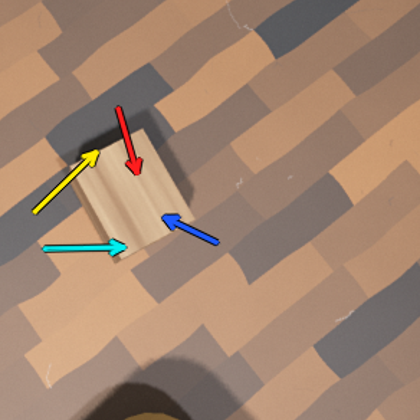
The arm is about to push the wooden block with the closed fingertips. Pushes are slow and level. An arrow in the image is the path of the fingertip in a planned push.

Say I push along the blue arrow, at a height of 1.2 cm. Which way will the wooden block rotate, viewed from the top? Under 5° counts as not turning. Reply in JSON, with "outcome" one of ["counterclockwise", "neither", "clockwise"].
{"outcome": "neither"}
